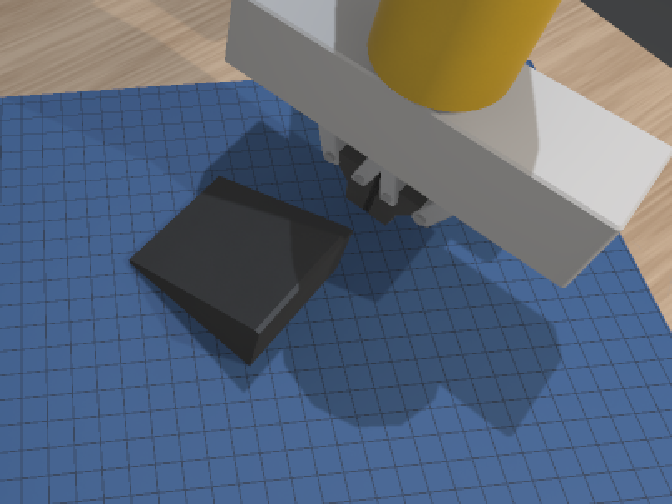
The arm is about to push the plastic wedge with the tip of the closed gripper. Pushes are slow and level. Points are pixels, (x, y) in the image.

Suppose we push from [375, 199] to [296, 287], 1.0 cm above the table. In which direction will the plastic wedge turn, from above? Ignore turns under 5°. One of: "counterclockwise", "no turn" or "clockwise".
clockwise
